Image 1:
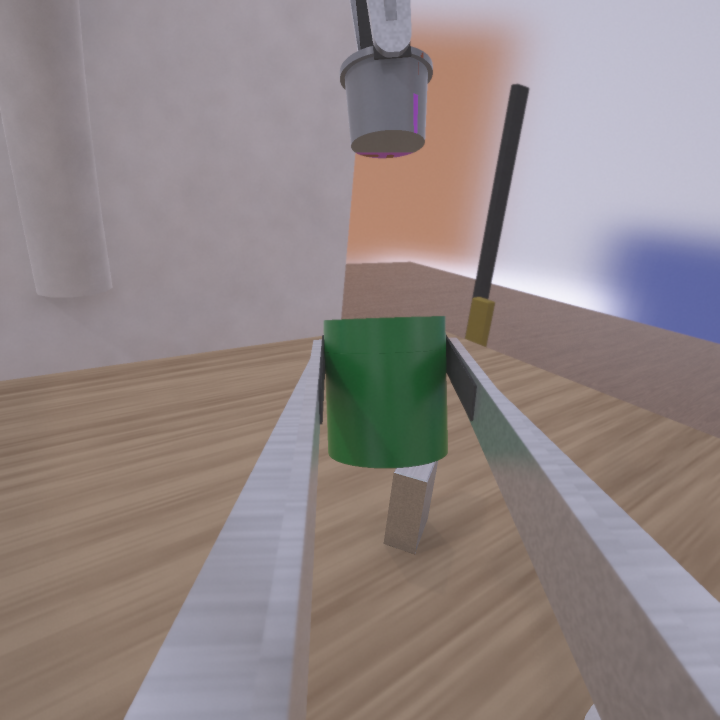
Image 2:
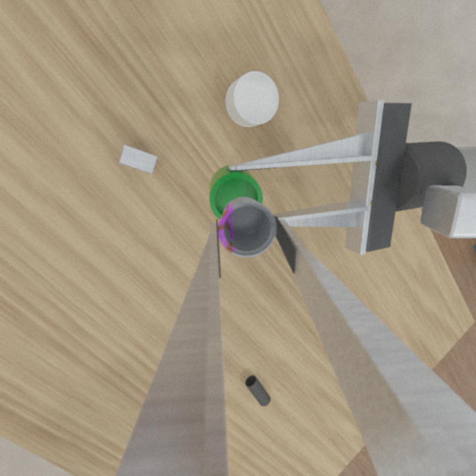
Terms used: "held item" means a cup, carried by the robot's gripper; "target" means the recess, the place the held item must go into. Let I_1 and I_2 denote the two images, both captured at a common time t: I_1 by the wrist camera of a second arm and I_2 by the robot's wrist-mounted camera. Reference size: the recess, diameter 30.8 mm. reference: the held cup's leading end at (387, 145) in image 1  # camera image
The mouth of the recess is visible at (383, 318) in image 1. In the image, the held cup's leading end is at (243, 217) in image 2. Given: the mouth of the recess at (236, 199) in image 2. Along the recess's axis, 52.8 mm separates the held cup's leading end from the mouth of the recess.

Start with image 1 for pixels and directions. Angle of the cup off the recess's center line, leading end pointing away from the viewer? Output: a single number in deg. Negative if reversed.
0

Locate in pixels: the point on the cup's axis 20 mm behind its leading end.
(386, 77)

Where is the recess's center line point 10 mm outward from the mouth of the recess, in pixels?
(382, 286)

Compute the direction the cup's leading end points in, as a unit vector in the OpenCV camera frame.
[0.03, 1.00, 0.06]

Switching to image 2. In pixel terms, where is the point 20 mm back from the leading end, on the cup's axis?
(247, 229)

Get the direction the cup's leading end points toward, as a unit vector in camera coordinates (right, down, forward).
[-0.07, -0.34, 0.94]

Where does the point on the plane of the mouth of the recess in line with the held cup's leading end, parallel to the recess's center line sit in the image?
(236, 195)

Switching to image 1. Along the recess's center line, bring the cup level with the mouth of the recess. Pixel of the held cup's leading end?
(392, 318)
